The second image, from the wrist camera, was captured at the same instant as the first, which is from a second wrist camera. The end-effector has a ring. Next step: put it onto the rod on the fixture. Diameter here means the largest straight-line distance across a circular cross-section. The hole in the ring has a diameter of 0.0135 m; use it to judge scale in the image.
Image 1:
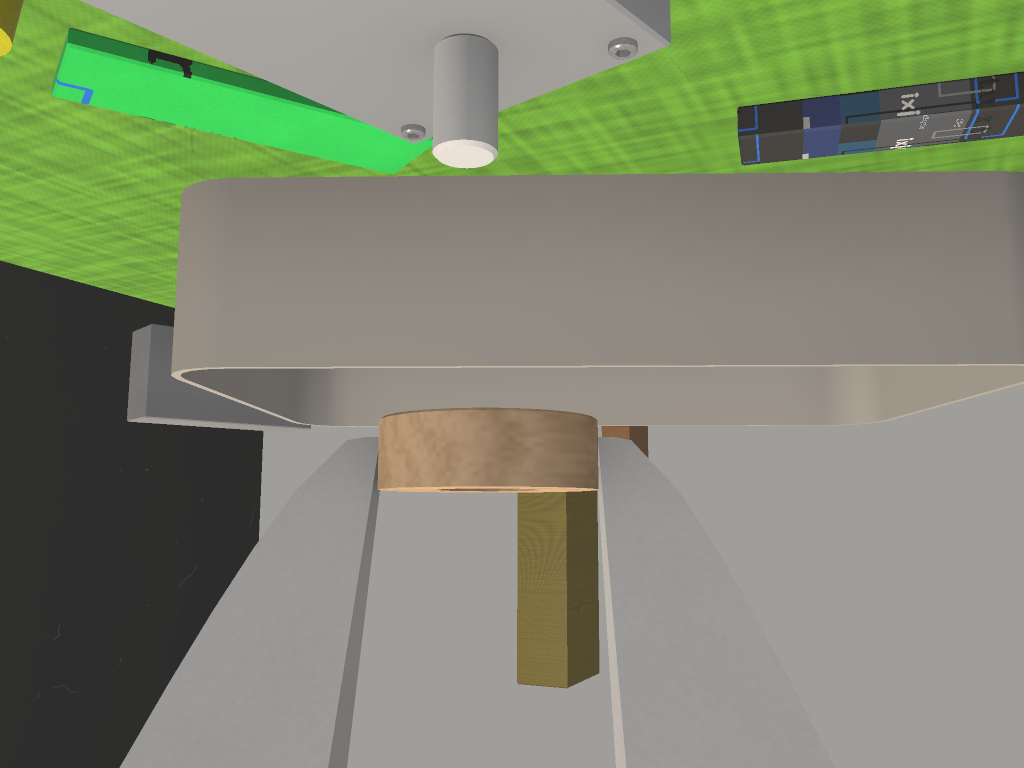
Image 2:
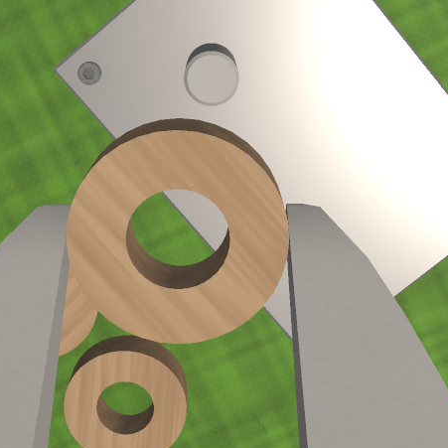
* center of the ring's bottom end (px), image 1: [489, 420]
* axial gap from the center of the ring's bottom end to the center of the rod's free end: 42.8 mm
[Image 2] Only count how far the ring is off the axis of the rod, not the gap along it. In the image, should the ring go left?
No
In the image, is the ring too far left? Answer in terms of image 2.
Yes
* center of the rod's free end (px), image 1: [465, 157]
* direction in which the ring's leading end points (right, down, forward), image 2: [0.00, -0.20, 0.98]
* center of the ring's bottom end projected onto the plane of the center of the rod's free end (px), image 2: [187, 155]
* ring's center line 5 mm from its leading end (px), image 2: [178, 230]
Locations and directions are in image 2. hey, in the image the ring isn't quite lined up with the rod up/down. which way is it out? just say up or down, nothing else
down
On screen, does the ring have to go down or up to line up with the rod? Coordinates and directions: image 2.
Up
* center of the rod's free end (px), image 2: [211, 79]
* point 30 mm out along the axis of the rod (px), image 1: [463, 346]
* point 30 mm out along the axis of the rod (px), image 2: [211, 104]
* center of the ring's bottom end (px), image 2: [180, 219]
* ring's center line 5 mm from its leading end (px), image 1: [488, 457]
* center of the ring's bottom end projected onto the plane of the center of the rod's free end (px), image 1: [490, 116]
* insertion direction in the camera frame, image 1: [0.00, -0.99, 0.15]
